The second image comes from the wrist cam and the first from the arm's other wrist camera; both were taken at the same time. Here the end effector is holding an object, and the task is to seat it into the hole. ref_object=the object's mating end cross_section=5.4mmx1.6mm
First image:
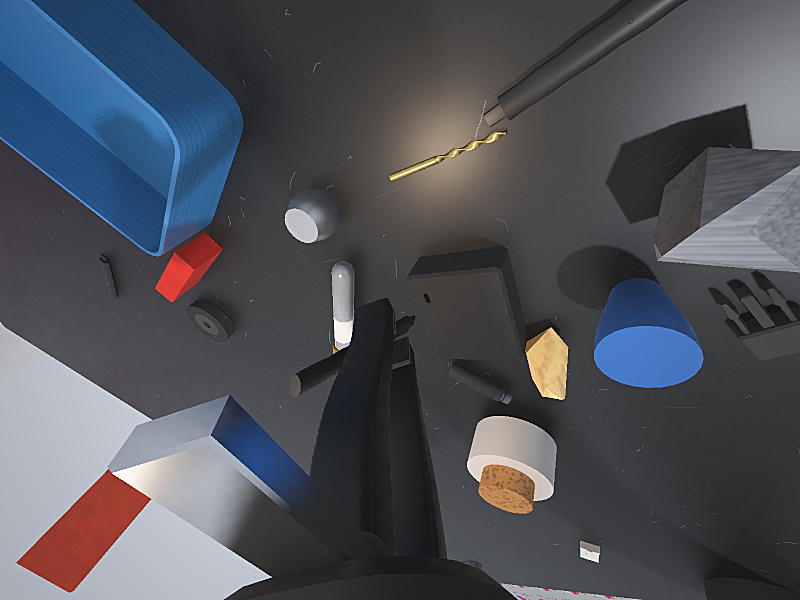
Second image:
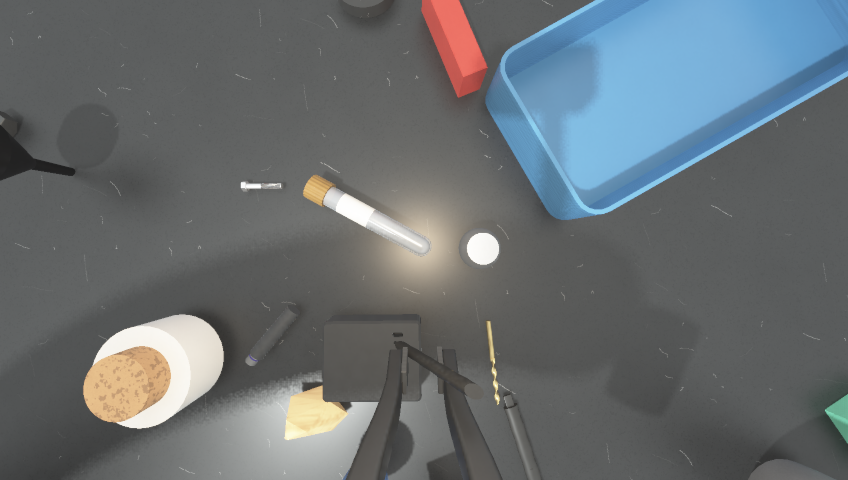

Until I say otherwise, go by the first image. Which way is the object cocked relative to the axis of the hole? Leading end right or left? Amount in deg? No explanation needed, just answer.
19° right
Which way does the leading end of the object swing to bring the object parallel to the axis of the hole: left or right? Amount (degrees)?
19° left
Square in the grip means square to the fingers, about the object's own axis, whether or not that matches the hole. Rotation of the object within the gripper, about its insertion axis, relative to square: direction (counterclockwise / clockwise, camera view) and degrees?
clockwise, 27°
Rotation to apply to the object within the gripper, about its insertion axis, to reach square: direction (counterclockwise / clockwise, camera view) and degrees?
counterclockwise, 27°
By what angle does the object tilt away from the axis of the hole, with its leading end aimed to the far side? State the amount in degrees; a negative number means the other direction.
18
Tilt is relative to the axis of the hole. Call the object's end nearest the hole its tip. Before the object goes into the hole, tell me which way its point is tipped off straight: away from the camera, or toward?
Away
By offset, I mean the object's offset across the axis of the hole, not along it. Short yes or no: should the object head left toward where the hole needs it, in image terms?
No
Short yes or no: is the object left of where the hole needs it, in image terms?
Yes
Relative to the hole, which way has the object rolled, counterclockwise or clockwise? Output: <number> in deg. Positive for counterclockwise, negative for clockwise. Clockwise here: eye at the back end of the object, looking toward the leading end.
-28
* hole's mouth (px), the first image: (426, 298)
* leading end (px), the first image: (413, 320)
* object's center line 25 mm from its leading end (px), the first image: (382, 337)
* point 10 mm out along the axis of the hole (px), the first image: (420, 311)
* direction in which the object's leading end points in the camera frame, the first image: [0.54, -0.24, 0.81]
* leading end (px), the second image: (397, 343)
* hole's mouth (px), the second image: (397, 334)
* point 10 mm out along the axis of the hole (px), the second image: (396, 339)
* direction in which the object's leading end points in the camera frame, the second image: [-0.42, 0.10, 0.90]
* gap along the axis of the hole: 18 mm
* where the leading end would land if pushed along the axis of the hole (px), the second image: (400, 334)
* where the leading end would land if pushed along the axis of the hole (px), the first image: (425, 296)
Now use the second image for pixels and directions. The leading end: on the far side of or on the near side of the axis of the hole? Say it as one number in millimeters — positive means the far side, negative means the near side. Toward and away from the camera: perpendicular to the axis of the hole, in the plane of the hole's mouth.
-1
